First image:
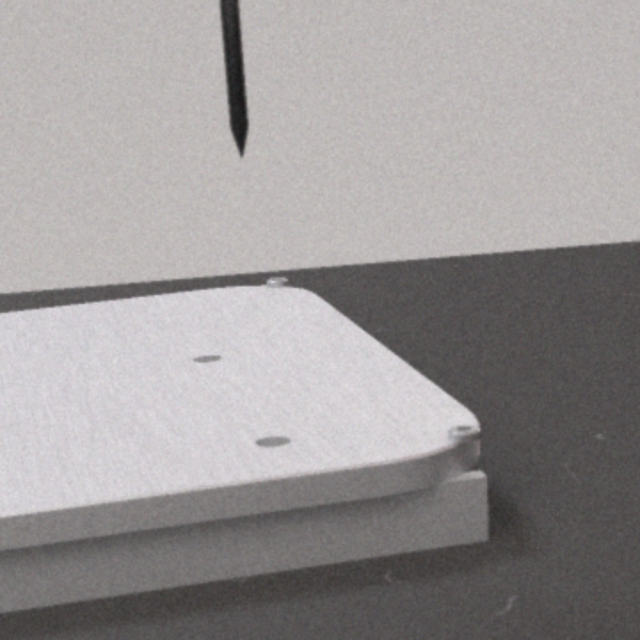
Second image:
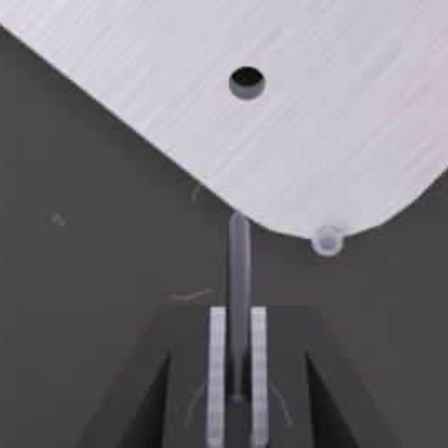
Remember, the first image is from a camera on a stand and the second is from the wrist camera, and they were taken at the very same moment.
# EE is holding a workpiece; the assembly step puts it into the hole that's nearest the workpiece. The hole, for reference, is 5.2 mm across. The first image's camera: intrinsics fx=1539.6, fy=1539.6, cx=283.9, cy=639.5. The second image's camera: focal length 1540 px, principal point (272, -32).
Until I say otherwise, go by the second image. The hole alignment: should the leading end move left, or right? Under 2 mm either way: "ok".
ok

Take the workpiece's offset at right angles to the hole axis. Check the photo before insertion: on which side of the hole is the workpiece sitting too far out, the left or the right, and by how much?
The left, 1 mm

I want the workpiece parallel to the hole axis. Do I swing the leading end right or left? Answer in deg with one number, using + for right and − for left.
0

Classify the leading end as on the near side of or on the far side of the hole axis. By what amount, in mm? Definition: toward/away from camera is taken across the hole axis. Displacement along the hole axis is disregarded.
1 mm to the near side
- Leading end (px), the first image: (242, 157)
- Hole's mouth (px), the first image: (273, 441)
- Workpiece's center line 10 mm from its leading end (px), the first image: (235, 77)
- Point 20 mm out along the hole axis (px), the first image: (262, 300)
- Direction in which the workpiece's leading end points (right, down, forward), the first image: [0.07, 0.91, 0.40]
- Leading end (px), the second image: (238, 210)
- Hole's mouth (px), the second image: (247, 83)
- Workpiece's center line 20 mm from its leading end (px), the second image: (238, 301)
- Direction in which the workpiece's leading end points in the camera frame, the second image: [-0.02, -0.32, 0.95]
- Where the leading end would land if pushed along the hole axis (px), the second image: (238, 79)
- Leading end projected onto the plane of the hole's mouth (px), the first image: (265, 443)
